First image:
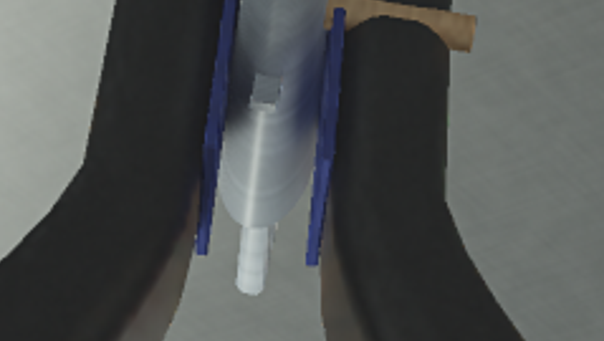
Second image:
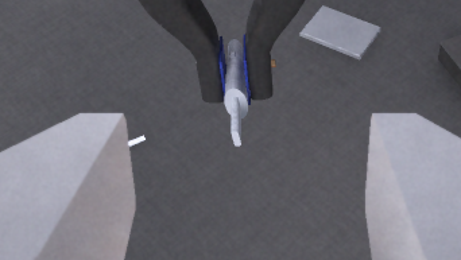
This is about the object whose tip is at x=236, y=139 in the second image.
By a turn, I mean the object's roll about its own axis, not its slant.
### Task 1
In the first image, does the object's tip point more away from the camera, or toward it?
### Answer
away
